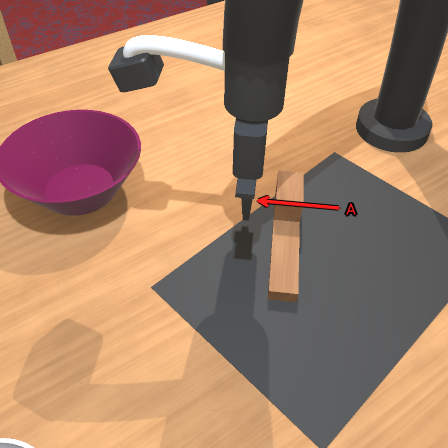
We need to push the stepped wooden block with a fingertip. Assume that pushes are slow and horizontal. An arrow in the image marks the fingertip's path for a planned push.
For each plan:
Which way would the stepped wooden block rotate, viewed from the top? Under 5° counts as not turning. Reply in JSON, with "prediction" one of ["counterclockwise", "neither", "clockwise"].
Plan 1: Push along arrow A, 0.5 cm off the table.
{"prediction": "counterclockwise"}
